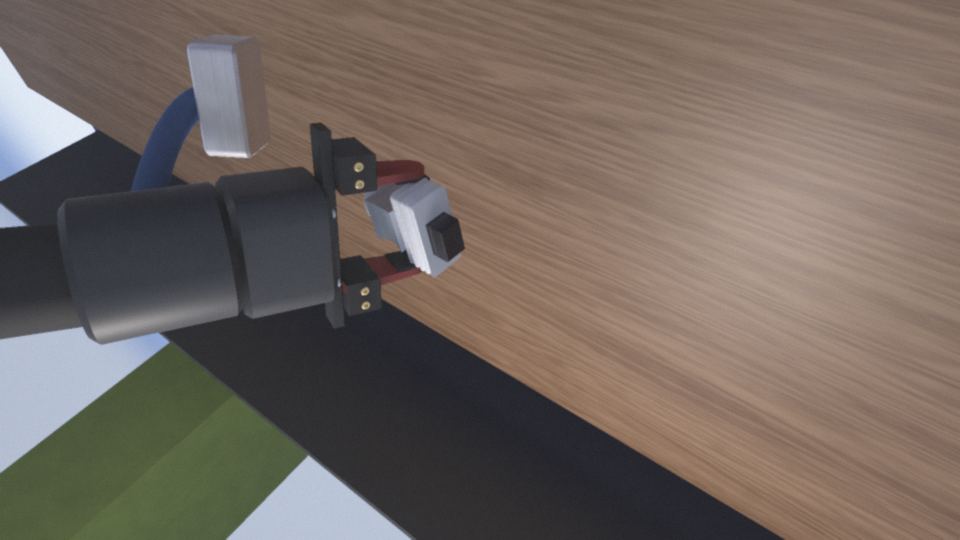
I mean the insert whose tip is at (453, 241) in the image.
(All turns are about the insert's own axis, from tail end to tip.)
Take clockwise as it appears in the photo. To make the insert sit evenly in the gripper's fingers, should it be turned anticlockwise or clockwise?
Clockwise
